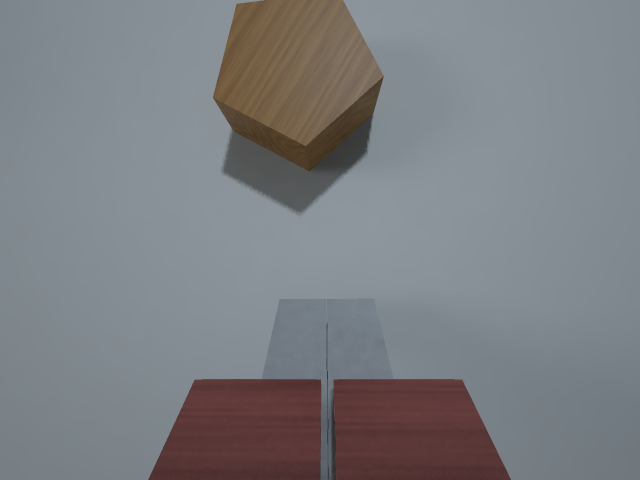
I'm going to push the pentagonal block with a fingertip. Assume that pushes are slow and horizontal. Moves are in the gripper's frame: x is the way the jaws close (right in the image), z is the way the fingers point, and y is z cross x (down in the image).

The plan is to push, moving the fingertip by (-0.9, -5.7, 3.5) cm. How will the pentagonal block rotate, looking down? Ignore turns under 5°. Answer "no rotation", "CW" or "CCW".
no rotation
